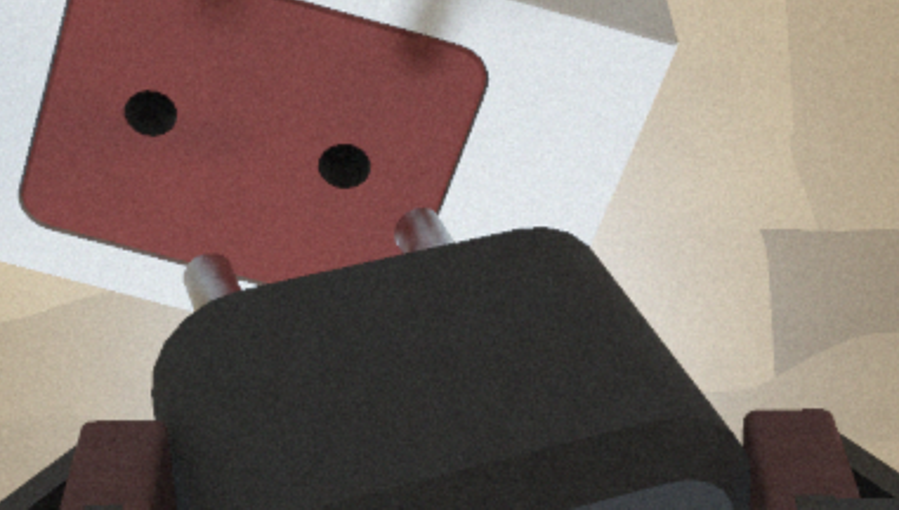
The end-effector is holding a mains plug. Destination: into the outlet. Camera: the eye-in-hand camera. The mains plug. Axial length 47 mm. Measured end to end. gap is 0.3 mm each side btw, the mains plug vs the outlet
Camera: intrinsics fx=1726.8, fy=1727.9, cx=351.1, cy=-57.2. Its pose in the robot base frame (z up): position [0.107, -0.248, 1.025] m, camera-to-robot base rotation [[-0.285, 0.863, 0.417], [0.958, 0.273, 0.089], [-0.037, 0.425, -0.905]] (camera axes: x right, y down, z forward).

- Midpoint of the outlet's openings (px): [248, 140]
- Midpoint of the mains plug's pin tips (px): [312, 248]
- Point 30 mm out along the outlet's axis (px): [213, 341]
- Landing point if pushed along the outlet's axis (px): [321, 159]
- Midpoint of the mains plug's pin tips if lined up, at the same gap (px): [233, 227]

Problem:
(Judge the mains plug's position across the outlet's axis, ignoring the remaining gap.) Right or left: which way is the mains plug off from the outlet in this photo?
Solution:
It's off to the right.

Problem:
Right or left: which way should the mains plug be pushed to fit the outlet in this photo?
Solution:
It should be pushed to the left.

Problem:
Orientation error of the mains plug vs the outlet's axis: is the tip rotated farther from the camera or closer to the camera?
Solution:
Farther

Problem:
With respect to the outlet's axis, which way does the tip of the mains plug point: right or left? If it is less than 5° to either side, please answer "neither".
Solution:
Left

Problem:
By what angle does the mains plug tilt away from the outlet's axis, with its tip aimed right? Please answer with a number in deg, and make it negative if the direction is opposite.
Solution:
-19

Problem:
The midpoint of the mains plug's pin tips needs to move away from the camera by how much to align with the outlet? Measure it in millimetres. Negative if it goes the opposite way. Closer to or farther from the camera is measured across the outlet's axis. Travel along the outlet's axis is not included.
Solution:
-1

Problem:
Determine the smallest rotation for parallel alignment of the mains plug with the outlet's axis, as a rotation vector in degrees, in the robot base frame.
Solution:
[18, 7, 0]

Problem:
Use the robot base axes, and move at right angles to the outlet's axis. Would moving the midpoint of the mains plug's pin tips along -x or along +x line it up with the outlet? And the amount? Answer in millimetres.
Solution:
0 mm

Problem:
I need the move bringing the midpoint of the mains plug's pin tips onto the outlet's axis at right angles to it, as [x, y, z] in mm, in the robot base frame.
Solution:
[0.1, -7.2, 0.0]

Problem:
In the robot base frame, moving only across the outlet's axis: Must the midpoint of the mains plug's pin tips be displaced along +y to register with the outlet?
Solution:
No

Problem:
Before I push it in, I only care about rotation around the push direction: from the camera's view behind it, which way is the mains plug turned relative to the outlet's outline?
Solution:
Counterclockwise

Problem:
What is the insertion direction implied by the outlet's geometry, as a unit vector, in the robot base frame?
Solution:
[0.00, 0.00, -1.00]
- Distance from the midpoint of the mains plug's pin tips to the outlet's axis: 7 mm
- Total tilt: 19°
